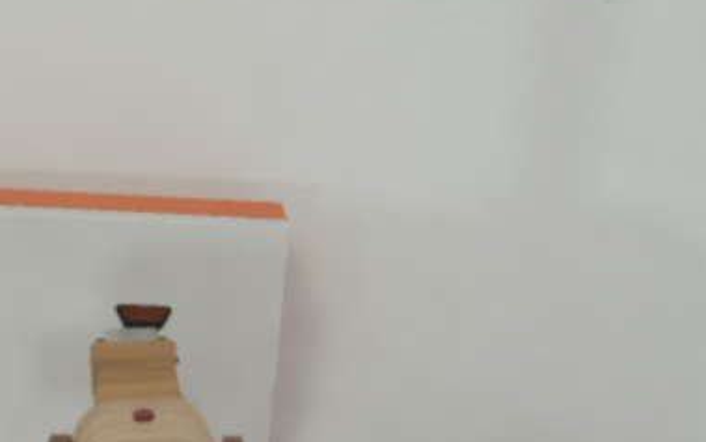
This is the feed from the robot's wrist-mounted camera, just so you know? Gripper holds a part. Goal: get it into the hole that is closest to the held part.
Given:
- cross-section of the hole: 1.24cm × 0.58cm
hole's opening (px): (143, 317)
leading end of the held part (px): (130, 338)
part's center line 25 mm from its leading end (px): (135, 380)
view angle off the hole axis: 20°
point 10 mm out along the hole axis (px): (141, 334)
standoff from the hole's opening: 12.4 mm
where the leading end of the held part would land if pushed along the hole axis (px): (133, 317)
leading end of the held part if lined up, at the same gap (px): (140, 338)

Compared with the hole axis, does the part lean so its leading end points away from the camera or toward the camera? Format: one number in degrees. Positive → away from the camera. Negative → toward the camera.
3

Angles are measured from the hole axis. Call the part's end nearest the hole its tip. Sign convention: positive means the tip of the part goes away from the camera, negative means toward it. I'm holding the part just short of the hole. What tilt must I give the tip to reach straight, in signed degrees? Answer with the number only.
-3

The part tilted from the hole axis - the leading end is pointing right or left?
left

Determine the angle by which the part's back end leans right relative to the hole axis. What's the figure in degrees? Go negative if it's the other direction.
5
